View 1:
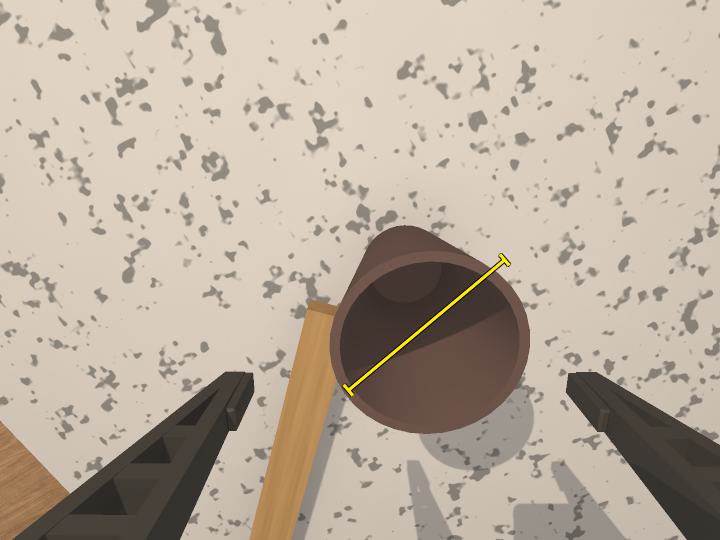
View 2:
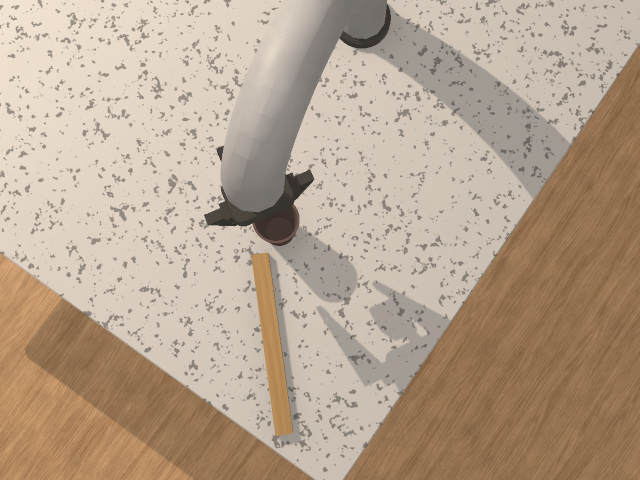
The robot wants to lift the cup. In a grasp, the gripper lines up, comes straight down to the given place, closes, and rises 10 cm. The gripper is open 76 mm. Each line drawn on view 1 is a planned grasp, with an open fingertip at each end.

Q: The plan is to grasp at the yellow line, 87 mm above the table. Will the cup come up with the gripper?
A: Yes
